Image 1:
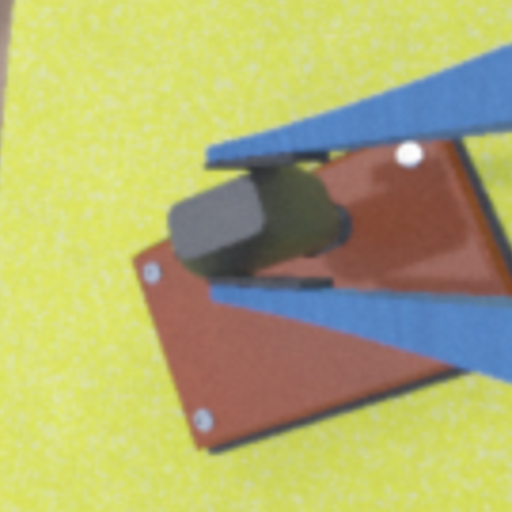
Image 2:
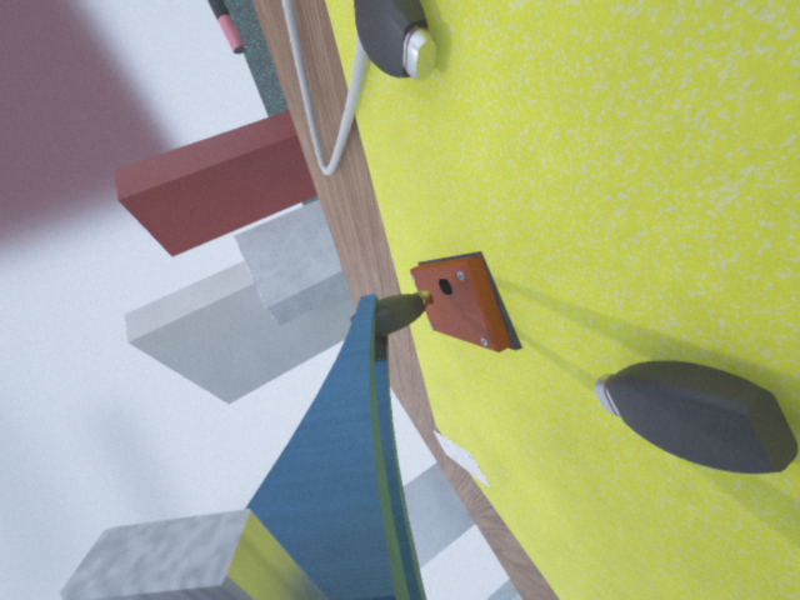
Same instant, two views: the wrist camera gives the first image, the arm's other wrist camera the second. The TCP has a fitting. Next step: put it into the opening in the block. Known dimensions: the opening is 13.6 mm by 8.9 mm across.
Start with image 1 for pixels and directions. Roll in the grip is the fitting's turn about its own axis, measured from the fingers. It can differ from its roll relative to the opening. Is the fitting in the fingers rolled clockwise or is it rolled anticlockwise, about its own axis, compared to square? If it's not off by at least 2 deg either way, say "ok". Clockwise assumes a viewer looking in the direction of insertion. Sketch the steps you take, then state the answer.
Across its tip, its midline runs from (298, 212) to (310, 249)
Square in the fingers, that would run from (303, 211) to (304, 250)
So it's rolled about 18° anticlockwise
=> anticlockwise
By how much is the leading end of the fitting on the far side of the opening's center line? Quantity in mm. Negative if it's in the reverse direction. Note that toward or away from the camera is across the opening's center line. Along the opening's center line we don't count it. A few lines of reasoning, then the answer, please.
Image 1: tip at (304, 230), opening at (319, 230)
Image 2: tip at (427, 297), opening at (445, 286)
Let g be the gap along the axis, d the offset away from image 1's camera, and s the offset downward in image 1
s ≈ 0.0 mm
In image 1 it looks 2.8 mm out along the axis: 0.4 g + 0.92 d = 2.8
In image 2 it looks 10.0 mm out along the axis: 0.92 g + 0.35 d + 0.2 s = 10.0
Solving: g = 11.6 mm, d = -2.0 mm
=> -2.0
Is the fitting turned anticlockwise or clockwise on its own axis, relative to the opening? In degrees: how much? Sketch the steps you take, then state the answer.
Across its tip, its midline runs from (298, 212) to (310, 249)
Matched to the opening, that would run from (297, 212) to (311, 249)
So it's rolled about 2° clockwise
=> clockwise, 2 deg
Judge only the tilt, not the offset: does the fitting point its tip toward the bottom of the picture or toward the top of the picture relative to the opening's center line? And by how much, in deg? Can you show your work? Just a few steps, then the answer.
Tip at (304, 230)
30 mm back along its center line: (235, 221)
If it were straight, that would be at (221, 235)
The difference has a component of 13.1 px toward the top of the picture
At about 6.56 px/mm, that's 13.1 / 6.56 = 2.0 mm
Its rear end leans asin(2.0 / 30) = 4° that way, so its tip points toward the bottom of the picture
=> down, 4 deg
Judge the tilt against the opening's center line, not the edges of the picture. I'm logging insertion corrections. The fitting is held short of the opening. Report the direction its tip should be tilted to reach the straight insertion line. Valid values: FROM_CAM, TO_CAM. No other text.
TO_CAM
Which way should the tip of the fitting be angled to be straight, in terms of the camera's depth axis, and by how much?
Toward the camera, 5°
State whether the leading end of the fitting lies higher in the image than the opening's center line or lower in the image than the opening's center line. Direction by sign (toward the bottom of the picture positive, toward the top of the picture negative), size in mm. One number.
0.0
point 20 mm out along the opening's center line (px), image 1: (272, 232)
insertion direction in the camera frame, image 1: [0.56, 0.01, 0.83]
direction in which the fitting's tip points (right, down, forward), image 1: [0.49, 0.08, 0.87]
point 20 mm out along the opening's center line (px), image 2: (410, 302)
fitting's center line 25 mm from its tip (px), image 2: (382, 317)
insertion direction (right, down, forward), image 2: [0.88, -0.40, 0.26]
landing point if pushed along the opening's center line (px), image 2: (447, 288)
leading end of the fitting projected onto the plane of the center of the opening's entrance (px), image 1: (330, 229)
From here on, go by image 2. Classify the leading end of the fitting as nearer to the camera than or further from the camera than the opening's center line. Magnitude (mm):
nearer, 1.8 mm
